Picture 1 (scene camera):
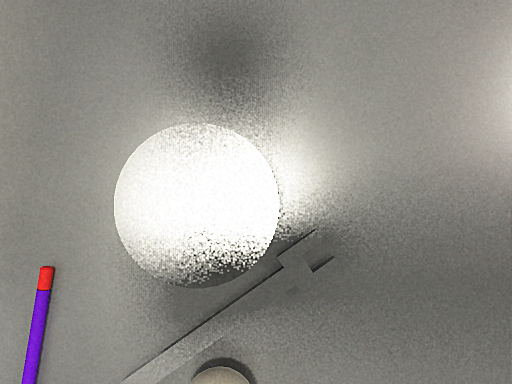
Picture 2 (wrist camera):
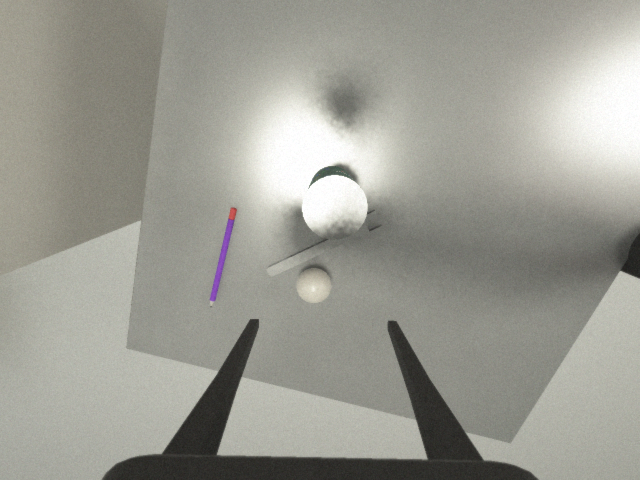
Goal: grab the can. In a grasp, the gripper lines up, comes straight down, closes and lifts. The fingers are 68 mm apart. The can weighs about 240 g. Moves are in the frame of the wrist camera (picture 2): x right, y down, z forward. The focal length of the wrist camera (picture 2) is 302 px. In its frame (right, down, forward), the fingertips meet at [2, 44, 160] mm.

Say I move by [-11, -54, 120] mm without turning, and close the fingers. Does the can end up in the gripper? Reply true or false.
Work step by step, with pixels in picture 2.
Open fingertips: [272, 229] and [346, 230]
Their height above the table: 107 mm
Way in: a finger hits the can at [348, 235].
Answer: false

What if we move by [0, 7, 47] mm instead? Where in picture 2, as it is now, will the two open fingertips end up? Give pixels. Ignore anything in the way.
[272, 313] and [372, 315]

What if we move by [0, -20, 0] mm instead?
[258, 283] and [386, 285]

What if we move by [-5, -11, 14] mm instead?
[255, 296] and [373, 298]

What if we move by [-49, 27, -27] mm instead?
[134, 400] and [288, 403]

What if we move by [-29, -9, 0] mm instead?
[205, 305] and [333, 307]

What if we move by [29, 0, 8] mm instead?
[314, 318] and [436, 320]

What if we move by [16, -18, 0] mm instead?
[288, 288] and [417, 289]

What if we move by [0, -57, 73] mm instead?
[278, 222] and [366, 223]
